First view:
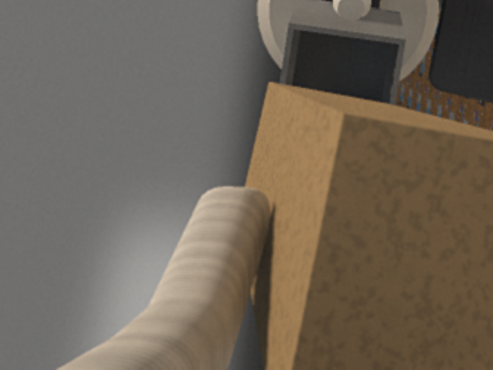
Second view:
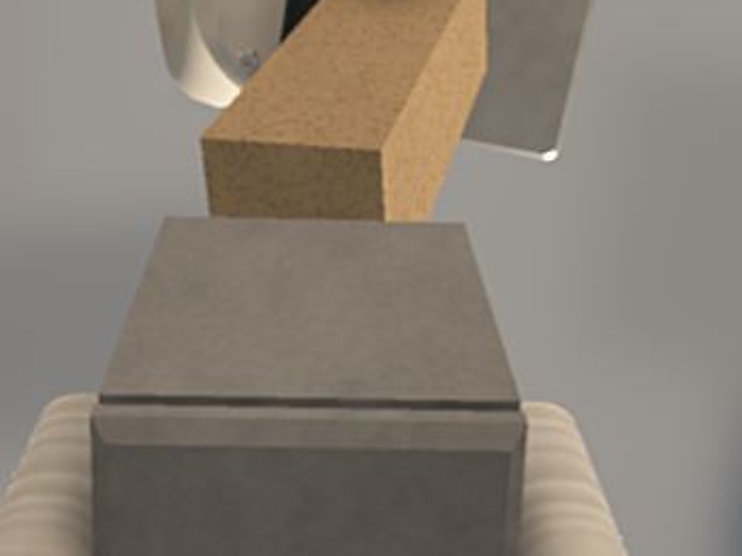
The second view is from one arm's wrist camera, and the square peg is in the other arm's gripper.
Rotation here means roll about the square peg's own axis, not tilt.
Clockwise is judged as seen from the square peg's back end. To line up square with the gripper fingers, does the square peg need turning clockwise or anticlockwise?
anticlockwise
